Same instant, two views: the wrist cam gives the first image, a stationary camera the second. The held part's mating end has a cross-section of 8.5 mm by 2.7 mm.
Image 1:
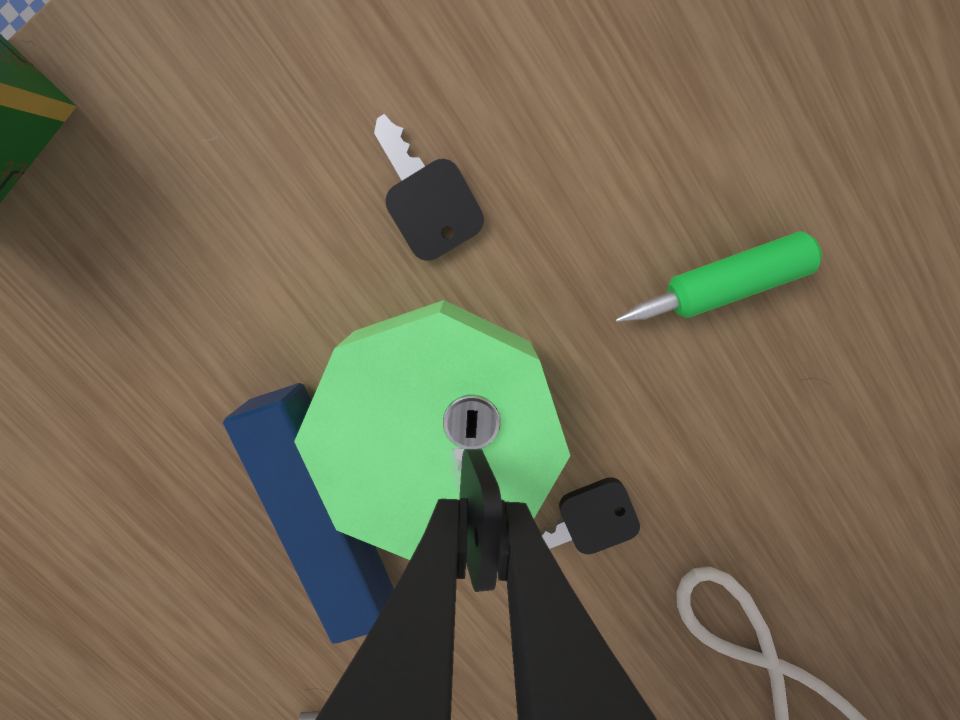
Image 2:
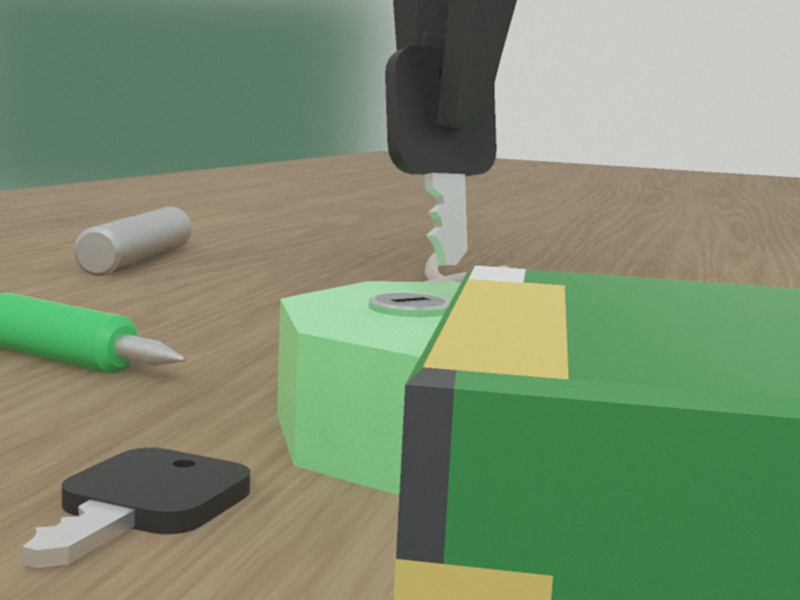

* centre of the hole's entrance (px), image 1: [471, 424]
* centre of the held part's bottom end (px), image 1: [455, 452]
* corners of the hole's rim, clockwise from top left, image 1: [467, 409], [477, 410], [476, 438], [465, 437]
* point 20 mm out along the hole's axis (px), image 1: [471, 453]
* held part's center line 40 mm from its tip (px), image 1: [486, 540]
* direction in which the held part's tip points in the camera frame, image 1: [-0.21, -0.29, 0.93]
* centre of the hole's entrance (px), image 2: [410, 299]
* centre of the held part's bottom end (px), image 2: [447, 265]
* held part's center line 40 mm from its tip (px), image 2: [440, 69]
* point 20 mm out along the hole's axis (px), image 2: [415, 203]
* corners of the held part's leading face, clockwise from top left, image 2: [438, 265], [446, 264], [456, 264], [448, 265]
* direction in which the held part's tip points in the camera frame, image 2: [0.03, 1.00, 0.01]
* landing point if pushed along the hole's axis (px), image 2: [445, 301]
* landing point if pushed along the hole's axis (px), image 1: [456, 441]

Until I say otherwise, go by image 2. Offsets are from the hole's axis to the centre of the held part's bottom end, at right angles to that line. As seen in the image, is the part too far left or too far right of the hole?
Too far right

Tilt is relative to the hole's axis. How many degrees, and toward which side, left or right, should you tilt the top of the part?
5.1 degrees, right

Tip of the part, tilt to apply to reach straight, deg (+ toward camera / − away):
-10.1°

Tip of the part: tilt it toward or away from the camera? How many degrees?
Away, 10.1°

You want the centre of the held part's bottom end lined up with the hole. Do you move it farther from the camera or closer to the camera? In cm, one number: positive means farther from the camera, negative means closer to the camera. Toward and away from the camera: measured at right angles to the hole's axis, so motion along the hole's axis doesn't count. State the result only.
0.00

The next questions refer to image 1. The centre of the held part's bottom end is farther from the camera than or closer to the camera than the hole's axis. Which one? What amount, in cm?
farther, 0.57 cm

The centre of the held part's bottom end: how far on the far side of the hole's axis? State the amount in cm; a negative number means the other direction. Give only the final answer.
0.57
